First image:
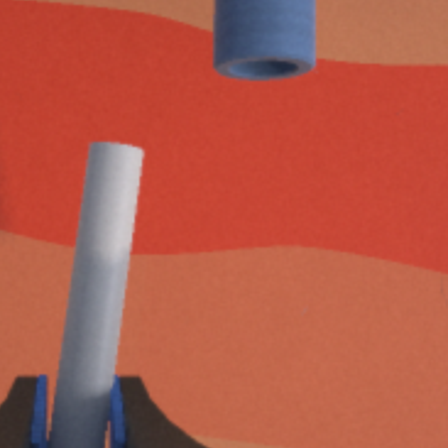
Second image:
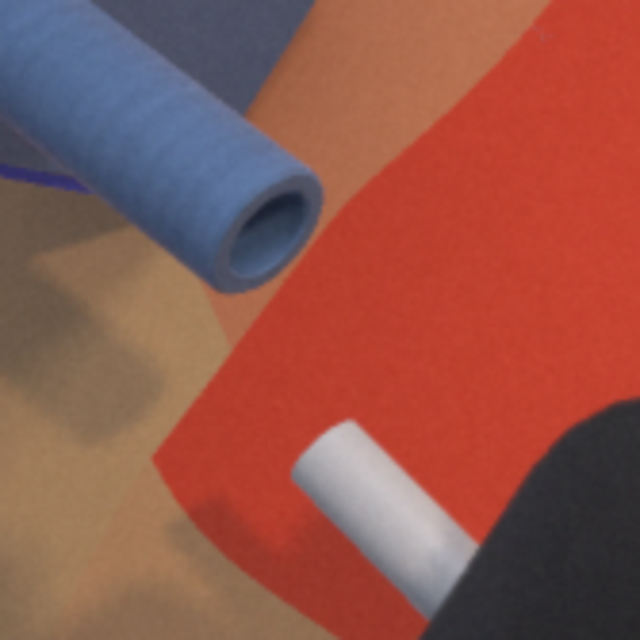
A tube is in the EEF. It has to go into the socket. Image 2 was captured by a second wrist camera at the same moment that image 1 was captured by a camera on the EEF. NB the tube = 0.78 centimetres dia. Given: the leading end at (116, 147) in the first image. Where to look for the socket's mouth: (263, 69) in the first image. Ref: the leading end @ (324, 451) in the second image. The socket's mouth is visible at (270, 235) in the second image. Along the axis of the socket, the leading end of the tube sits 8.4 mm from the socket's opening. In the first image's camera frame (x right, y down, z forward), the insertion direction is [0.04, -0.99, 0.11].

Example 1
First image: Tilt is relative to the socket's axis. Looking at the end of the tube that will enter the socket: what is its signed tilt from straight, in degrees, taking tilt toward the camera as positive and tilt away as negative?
-2°

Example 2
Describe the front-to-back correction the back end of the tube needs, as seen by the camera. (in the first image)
Leaning away from the camera

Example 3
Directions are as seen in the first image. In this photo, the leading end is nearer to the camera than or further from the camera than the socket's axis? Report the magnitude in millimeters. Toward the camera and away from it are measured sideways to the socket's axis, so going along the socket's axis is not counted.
further, 11.7 mm

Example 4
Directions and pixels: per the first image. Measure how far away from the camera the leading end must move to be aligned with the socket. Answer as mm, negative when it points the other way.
-11.7

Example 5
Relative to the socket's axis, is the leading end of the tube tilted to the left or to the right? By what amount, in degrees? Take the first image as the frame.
right, 6°

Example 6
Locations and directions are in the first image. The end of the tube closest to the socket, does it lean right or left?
It leans right.
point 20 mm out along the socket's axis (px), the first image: (262, 231)
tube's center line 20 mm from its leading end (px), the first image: (97, 288)
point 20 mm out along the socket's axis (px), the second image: (461, 384)
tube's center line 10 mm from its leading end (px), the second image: (397, 525)
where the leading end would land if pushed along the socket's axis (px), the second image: (258, 397)
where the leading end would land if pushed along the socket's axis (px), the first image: (118, 90)
